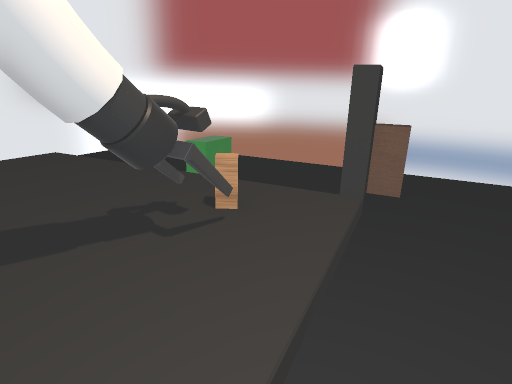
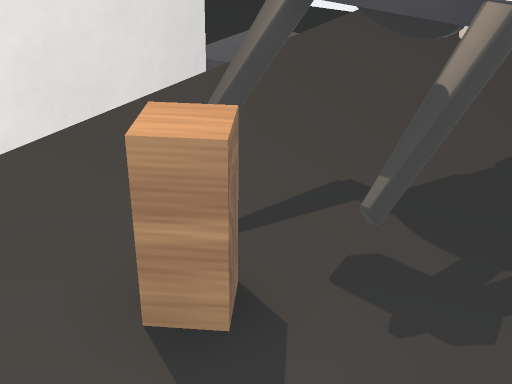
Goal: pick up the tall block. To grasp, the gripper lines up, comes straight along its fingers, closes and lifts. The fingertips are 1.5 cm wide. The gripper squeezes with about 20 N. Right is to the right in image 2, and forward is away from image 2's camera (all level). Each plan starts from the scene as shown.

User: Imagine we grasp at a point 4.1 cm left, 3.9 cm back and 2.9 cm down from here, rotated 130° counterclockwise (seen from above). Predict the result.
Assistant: It's held firmly, and lifts cleanly.

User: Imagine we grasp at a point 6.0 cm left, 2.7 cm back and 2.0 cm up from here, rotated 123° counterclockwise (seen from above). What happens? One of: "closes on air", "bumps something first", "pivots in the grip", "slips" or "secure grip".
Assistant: closes on air

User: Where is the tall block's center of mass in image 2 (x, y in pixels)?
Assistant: (189, 218)

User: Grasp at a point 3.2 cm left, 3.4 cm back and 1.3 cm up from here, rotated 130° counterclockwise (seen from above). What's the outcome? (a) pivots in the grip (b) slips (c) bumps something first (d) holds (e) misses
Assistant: d

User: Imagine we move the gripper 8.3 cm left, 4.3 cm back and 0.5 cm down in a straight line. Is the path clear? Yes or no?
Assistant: No

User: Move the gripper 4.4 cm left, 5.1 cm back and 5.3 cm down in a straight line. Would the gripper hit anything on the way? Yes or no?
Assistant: Yes

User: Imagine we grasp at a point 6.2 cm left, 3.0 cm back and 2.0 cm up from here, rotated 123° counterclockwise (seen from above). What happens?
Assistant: The fingers miss it, and close on air.

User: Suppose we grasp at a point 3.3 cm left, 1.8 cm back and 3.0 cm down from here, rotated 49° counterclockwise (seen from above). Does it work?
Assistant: Yes

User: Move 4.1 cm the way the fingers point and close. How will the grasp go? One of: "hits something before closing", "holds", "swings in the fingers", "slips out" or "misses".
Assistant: slips out

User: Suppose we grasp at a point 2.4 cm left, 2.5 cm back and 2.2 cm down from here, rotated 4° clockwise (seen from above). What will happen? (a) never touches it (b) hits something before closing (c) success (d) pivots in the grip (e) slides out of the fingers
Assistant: e
